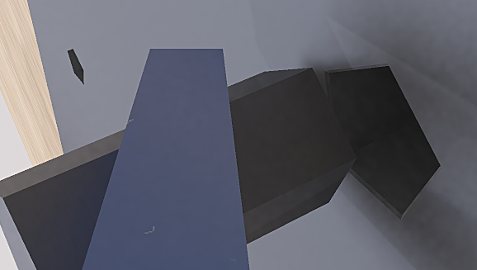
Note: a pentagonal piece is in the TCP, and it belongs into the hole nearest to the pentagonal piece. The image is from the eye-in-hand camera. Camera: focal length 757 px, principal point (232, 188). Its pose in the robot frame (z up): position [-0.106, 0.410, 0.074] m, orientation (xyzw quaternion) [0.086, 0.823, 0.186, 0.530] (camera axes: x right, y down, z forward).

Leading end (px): (306, 130)
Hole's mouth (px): (375, 137)
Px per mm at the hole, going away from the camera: 6.2
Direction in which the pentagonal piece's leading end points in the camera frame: [0.84, -0.40, 0.37]
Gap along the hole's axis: 4 mm
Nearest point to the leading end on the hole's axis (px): (344, 152)
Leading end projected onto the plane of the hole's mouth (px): (335, 117)
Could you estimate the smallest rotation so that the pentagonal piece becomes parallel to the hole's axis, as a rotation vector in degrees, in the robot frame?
[0, 0, 0]
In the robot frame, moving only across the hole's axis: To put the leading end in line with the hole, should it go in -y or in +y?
+y
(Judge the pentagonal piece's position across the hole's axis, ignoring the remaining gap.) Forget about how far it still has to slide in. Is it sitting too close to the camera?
No
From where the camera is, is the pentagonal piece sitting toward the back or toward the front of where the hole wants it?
back
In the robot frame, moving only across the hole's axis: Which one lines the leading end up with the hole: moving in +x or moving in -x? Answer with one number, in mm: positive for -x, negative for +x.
+5
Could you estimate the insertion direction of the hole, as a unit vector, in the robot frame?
[0.00, 0.00, -1.00]
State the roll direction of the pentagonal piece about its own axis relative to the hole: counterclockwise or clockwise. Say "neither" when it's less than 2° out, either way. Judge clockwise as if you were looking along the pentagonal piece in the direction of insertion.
neither
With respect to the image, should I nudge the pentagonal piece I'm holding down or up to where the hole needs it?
down
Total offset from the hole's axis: 6 mm
